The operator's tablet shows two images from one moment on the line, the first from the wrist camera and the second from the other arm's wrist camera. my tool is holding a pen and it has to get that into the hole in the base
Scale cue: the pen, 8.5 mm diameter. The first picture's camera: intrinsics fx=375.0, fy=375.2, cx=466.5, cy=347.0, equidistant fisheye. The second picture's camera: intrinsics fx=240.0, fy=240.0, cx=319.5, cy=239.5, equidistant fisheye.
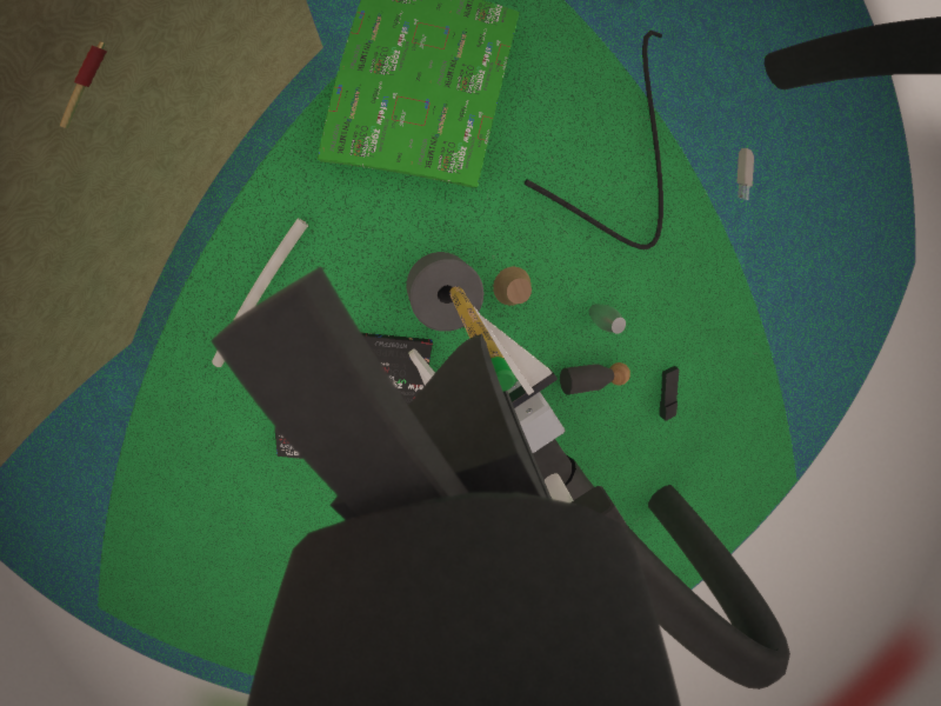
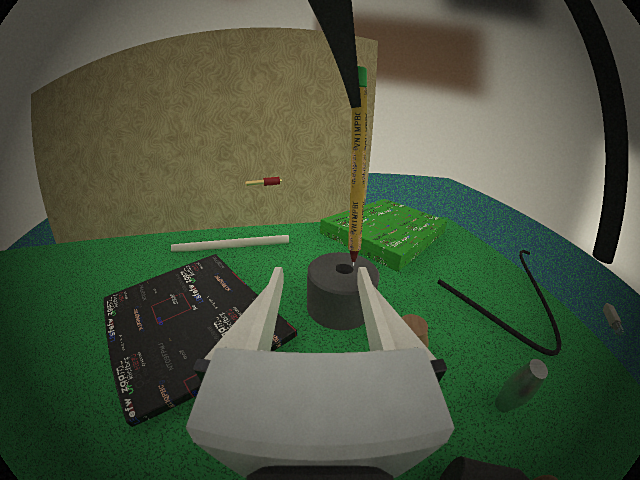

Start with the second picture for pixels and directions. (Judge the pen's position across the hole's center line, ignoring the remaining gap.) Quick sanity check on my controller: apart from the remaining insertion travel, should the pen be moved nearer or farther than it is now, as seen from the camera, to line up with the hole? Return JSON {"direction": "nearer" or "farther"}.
{"direction": "nearer"}

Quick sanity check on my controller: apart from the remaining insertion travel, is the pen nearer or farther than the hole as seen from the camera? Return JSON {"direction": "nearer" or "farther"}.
{"direction": "farther"}

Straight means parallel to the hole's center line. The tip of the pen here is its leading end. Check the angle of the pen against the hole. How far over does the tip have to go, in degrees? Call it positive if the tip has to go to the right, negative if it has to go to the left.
-3.3°

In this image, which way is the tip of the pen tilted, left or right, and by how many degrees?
Right, 3.3 degrees

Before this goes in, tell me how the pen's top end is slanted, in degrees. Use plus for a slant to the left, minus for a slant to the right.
+3.3°

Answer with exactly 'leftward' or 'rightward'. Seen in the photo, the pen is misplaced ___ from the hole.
rightward

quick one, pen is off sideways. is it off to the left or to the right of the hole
to the right
